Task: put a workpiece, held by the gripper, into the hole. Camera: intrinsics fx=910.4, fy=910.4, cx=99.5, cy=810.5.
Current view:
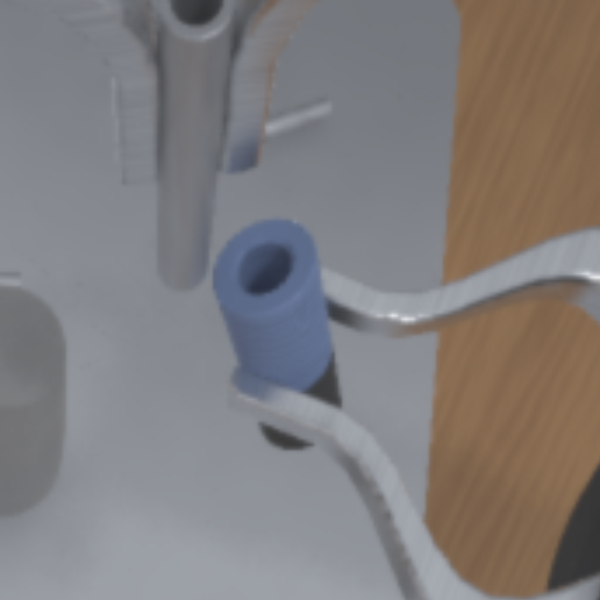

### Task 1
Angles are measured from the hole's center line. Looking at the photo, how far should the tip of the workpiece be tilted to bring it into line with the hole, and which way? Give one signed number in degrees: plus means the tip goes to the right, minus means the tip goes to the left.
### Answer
13°
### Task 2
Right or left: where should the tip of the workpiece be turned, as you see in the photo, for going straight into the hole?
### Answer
right
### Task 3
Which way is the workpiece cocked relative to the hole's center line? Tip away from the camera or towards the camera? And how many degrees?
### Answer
Away, 14°
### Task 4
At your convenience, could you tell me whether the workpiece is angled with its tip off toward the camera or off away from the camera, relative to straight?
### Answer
Away
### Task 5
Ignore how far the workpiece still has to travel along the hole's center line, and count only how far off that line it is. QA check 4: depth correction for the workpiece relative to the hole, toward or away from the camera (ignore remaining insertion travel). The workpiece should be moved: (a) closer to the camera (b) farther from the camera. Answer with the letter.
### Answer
a
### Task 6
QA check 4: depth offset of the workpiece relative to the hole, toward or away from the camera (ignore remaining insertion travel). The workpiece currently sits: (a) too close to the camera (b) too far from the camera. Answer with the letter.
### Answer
b
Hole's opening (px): (263, 265)
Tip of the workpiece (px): (182, 265)
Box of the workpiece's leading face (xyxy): [157, 239, 208, 292]
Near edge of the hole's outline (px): (270, 288)
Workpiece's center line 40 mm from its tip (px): (194, 45)
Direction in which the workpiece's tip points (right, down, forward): [0.06, -0.04, 1.00]
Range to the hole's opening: 15.2 cm
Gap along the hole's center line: 1.3 mm
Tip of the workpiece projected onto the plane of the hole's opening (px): (184, 272)
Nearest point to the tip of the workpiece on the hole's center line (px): (261, 259)
